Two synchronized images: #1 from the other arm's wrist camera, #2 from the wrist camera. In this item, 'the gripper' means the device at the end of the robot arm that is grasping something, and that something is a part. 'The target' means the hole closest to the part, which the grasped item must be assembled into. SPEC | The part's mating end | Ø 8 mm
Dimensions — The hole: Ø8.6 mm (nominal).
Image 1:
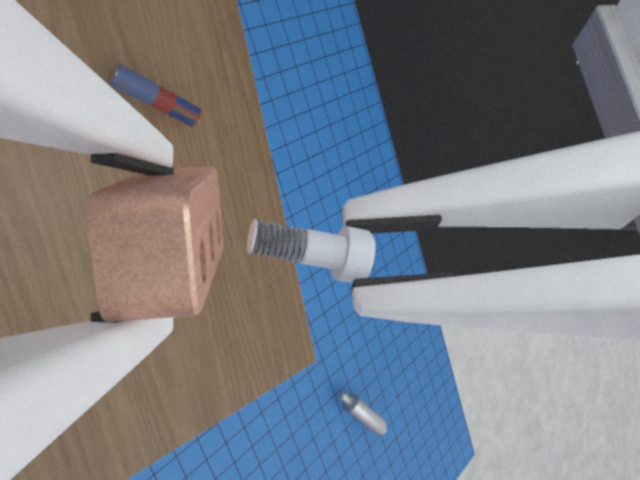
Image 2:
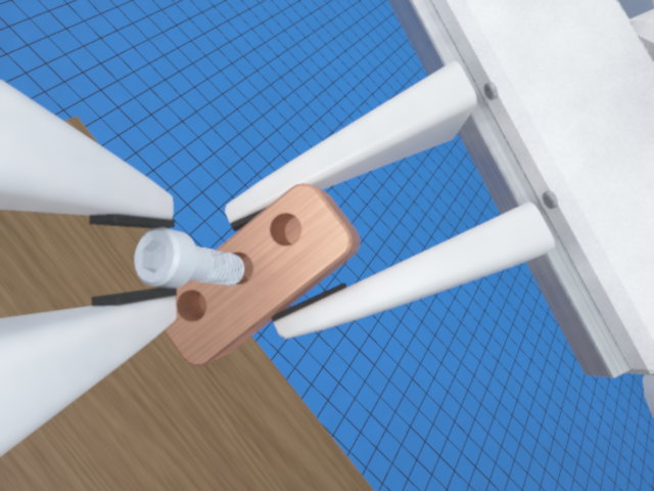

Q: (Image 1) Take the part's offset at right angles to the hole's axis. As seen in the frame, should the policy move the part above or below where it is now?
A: Below
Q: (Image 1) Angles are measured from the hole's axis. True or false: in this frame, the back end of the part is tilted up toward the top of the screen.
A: False
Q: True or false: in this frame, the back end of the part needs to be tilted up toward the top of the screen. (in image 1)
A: True
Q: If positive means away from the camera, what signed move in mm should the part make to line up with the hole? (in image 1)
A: +1.4 mm
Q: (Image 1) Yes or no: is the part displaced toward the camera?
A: Yes
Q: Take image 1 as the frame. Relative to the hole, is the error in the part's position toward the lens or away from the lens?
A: Toward the lens
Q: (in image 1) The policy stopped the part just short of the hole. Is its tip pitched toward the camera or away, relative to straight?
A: Its tip is pitched toward the camera.
